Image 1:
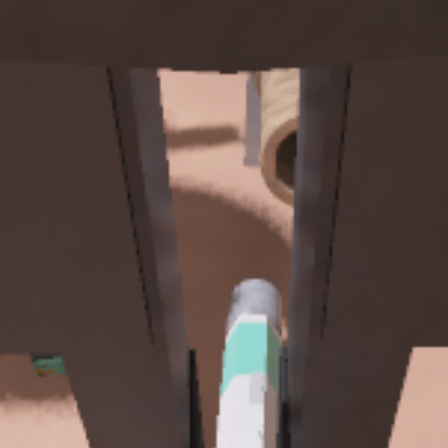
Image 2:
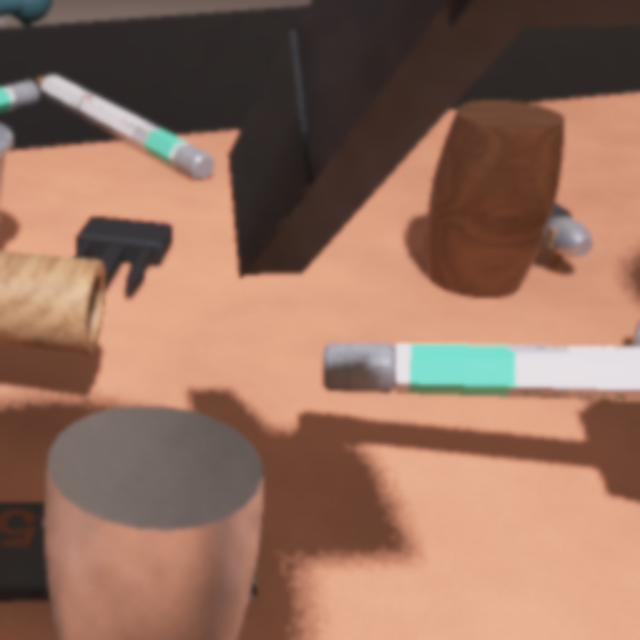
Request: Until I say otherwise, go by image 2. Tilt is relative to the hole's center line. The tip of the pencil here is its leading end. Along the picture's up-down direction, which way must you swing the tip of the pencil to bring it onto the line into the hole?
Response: Upward
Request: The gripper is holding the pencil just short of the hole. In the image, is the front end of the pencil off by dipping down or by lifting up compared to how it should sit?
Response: down
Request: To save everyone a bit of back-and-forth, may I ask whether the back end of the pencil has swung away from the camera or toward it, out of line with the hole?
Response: Toward
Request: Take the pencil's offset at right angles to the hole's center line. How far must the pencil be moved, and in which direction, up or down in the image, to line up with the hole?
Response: 6.4 mm up
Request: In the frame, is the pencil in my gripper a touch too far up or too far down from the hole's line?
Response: down
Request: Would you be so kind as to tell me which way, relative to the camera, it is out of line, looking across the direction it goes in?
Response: Toward the camera
